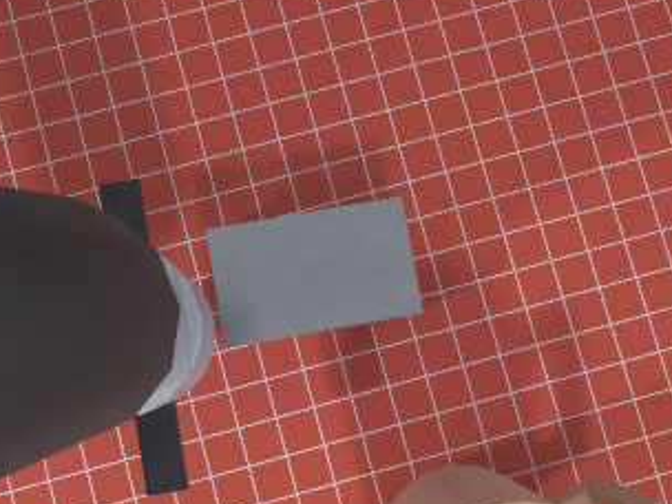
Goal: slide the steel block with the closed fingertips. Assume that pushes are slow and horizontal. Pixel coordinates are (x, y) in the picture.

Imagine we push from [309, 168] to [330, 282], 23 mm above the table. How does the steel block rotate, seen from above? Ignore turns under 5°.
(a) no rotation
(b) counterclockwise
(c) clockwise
c
